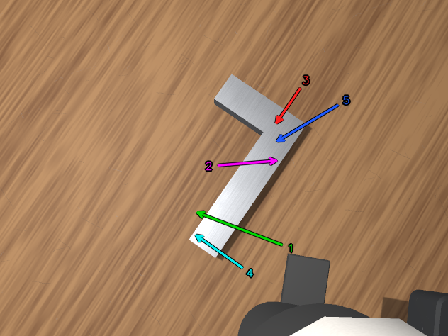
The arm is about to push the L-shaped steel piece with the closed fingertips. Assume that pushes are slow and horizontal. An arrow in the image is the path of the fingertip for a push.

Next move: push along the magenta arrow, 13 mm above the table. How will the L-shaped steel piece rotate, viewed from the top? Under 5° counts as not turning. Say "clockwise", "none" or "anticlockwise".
anticlockwise
